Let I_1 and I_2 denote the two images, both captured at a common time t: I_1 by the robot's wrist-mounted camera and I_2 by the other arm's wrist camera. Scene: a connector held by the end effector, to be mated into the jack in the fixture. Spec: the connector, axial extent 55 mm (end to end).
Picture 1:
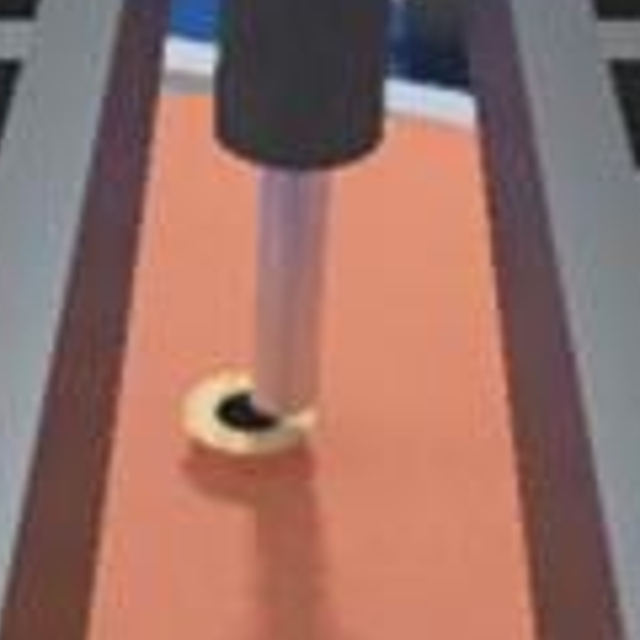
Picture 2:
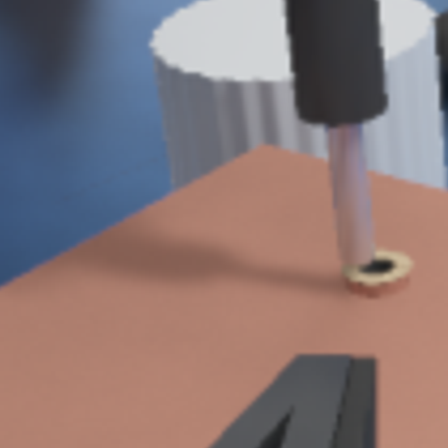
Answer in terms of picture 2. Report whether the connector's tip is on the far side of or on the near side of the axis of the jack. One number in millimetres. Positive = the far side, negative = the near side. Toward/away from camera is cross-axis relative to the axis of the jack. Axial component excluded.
-1.1
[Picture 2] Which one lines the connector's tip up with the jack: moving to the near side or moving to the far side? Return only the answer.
far side
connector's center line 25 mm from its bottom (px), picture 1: (304, 15)
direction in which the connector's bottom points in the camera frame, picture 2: [0.04, 0.86, 0.51]
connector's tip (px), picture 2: (357, 261)
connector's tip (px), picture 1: (283, 404)
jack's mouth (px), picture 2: (376, 266)
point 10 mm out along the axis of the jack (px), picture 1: (256, 263)
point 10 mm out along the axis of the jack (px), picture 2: (368, 184)
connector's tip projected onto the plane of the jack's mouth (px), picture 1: (282, 425)
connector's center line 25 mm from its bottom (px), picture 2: (335, 45)
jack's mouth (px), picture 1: (249, 412)
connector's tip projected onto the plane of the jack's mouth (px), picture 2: (359, 272)
